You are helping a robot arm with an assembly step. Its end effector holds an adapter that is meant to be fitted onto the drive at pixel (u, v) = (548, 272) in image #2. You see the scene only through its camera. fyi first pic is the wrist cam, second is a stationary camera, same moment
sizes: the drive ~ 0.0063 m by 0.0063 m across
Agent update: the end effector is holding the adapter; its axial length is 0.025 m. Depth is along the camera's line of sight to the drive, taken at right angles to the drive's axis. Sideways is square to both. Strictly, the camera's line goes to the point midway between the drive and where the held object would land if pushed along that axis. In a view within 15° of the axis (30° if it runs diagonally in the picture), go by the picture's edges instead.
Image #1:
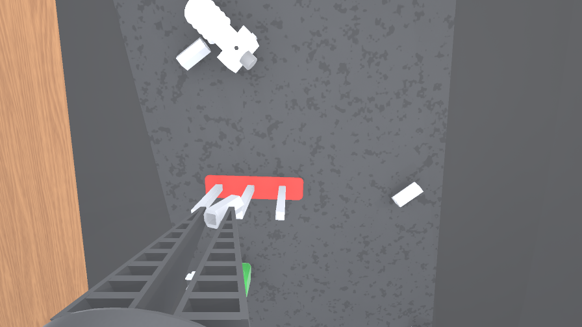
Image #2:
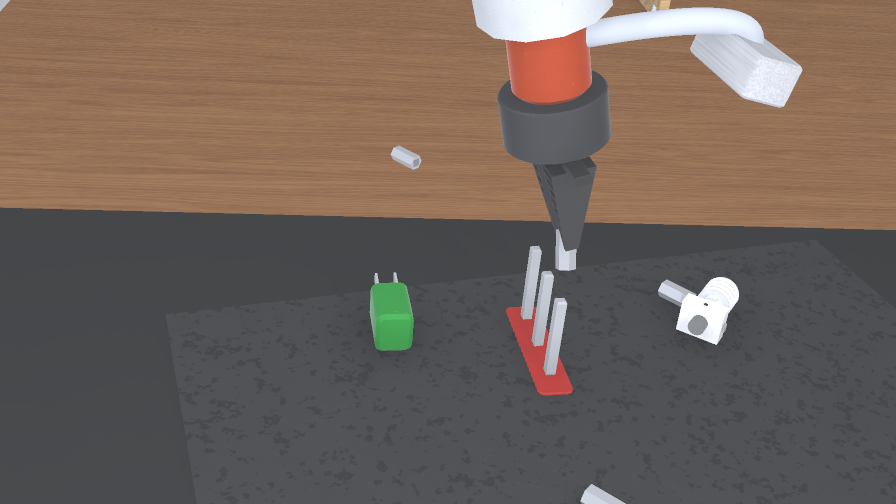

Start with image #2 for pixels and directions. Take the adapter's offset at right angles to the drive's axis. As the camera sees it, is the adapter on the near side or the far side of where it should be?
the far side
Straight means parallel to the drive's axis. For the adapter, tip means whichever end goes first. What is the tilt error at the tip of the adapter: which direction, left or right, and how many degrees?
Right, 8°
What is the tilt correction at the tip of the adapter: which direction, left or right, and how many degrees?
Left, 8°
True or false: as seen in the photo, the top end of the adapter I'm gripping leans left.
True
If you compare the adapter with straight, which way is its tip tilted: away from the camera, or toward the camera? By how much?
Toward the camera, 20 degrees
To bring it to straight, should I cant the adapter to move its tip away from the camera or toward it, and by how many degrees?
Tip away from the camera, 20°
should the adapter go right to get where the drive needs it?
no
